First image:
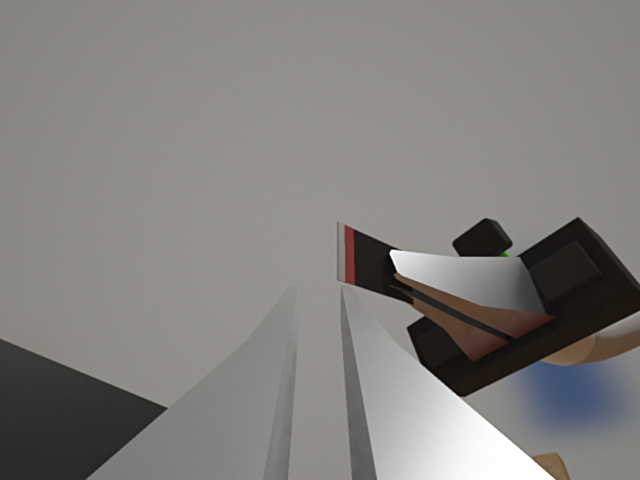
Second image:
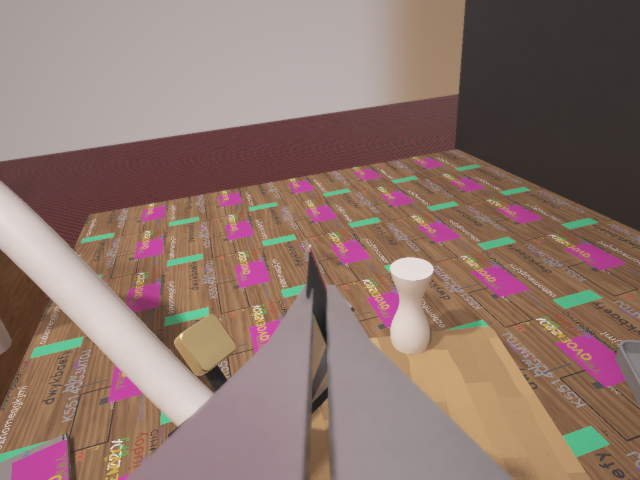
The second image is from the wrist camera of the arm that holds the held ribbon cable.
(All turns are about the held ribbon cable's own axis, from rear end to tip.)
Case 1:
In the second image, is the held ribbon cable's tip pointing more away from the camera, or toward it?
away
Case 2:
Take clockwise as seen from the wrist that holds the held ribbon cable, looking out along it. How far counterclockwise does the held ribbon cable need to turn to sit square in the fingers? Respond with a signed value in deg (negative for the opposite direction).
-19.8
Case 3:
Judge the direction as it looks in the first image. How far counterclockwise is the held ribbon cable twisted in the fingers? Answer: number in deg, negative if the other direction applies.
-19.8
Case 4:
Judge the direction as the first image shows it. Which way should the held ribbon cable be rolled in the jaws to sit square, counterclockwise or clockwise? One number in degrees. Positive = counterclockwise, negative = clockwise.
19.8
